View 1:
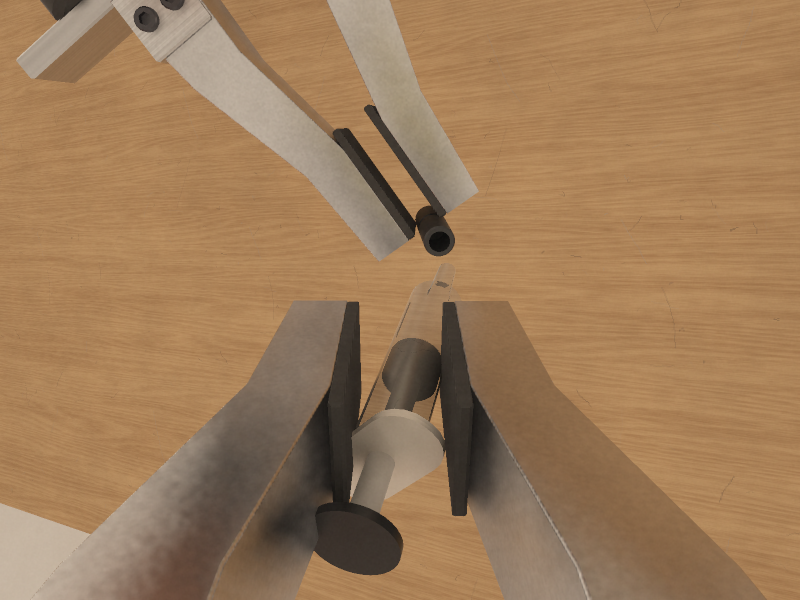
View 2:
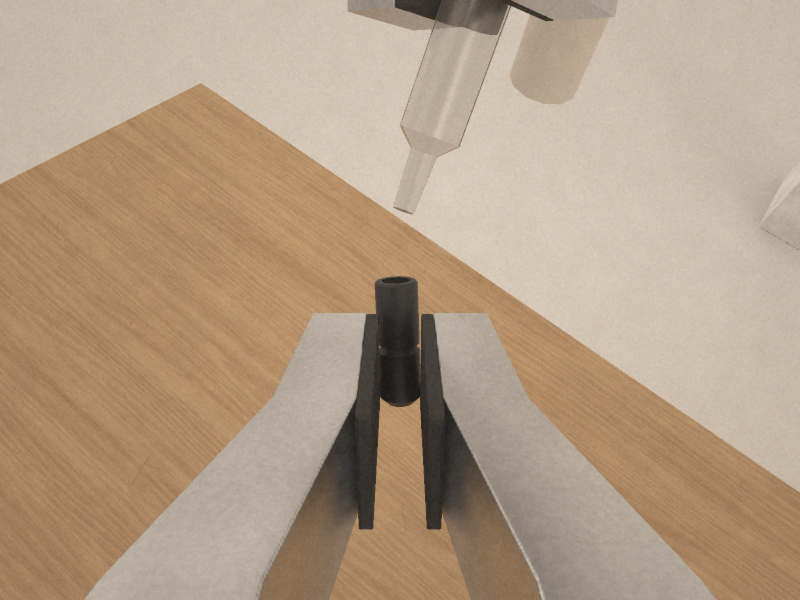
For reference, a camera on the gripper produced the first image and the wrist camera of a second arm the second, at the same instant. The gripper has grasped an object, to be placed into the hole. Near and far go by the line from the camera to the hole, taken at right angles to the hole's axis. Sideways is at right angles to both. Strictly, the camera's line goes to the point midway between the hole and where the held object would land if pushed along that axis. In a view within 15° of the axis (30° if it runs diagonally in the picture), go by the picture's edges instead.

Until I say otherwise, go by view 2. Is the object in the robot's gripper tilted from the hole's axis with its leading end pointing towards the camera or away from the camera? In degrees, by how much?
Away, 1°
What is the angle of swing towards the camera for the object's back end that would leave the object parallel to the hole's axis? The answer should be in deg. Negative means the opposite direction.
-1
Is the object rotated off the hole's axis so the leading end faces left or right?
Left
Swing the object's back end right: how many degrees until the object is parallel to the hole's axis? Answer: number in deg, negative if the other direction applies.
-22
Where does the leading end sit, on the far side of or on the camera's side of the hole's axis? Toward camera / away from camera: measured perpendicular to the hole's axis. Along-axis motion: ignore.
Far side
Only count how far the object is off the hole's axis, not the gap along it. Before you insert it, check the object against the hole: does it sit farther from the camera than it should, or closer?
Farther
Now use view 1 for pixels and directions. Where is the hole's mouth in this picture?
(439, 241)
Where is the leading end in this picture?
(447, 270)
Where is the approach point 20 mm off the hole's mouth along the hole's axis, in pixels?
(451, 267)
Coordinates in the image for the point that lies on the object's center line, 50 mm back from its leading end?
(395, 420)
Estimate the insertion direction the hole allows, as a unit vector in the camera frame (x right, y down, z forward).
[-0.07, -0.37, 0.93]
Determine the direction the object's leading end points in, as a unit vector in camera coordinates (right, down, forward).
[0.24, -0.54, 0.80]
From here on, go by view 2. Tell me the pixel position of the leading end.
(403, 210)
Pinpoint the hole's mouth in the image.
(396, 280)
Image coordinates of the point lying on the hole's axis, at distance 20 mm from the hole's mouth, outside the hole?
(391, 169)
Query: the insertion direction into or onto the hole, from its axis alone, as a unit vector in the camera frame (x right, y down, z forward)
[0.04, 0.97, 0.25]
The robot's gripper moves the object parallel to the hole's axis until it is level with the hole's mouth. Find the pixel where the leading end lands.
(405, 276)
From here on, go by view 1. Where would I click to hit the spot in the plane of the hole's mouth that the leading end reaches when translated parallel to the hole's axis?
(440, 254)
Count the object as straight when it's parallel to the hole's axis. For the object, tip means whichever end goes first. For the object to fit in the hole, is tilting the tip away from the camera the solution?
Yes
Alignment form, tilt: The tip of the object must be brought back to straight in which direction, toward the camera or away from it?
The tip must be brought back 4° away from the camera.
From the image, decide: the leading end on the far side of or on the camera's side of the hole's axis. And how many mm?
Far side, 3 mm
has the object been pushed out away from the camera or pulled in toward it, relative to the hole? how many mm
pushed out away from the camera, 3 mm
